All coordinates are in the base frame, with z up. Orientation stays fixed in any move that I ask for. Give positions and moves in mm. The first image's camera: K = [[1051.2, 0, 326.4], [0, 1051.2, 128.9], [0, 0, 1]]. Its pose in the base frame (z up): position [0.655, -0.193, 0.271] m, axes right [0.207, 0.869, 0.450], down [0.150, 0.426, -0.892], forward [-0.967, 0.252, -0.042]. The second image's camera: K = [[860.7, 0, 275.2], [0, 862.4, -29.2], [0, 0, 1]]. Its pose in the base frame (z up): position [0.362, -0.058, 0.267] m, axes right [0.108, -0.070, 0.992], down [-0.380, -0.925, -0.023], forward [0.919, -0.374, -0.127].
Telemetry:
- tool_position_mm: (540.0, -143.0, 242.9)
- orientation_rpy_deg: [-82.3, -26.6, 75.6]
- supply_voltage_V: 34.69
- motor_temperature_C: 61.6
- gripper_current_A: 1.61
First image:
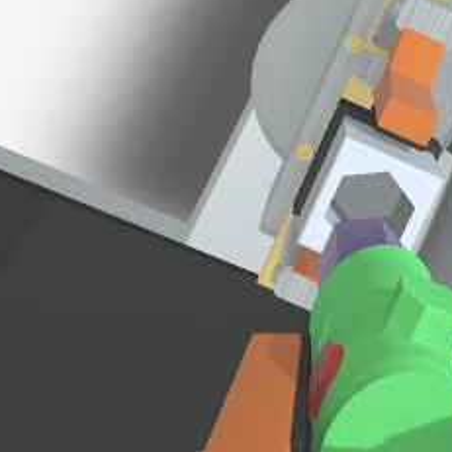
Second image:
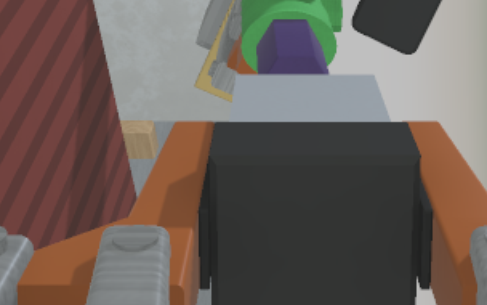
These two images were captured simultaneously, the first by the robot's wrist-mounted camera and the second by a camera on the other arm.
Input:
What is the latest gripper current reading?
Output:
1.61 A
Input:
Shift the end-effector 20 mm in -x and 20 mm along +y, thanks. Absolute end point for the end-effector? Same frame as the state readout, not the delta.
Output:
(520.0, -123.0, 242.9)
